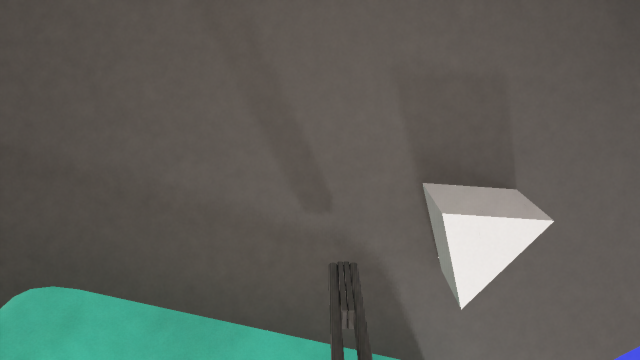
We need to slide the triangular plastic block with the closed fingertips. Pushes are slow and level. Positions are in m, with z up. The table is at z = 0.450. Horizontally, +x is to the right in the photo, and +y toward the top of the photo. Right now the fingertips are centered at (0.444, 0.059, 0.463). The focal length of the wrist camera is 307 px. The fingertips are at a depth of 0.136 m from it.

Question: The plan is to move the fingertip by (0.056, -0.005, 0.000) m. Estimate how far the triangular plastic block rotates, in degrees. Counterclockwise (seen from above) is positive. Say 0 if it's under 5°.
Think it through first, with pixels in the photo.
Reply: The push goes from (342, 269) to (466, 277).
In the photo, it goes mostly right.
The center of mass is at (470, 232).
The push's line passes below the center of mass.
Pushing right, below the center of mass, turns it counterclockwise.
Answer: 29

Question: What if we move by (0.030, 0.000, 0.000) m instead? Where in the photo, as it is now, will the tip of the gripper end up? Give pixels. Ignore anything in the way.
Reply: (411, 269)

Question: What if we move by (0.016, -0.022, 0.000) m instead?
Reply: (374, 305)

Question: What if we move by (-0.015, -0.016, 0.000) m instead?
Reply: (308, 296)
